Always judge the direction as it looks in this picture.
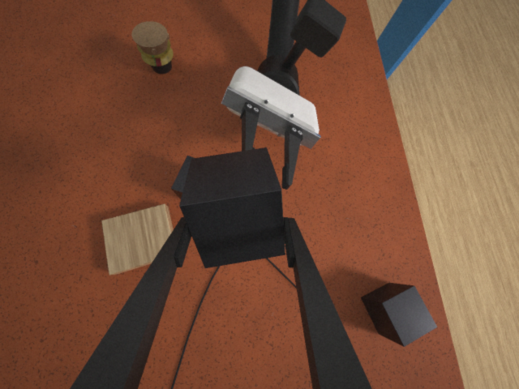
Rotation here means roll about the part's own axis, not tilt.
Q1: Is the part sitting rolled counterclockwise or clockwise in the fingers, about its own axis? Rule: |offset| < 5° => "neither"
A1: Counterclockwise
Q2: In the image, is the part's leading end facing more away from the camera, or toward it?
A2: Away
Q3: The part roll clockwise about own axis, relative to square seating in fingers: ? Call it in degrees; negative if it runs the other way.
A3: -8
